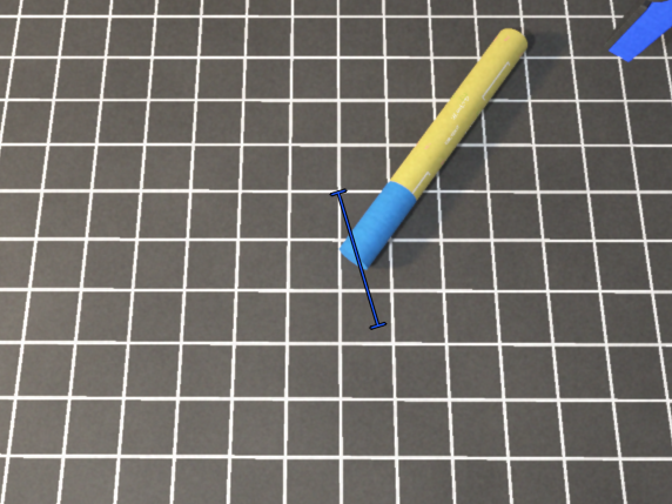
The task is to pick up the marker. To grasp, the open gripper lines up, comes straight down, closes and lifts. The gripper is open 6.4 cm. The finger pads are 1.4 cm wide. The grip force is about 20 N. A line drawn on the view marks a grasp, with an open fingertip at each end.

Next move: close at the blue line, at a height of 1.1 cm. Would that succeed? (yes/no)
no
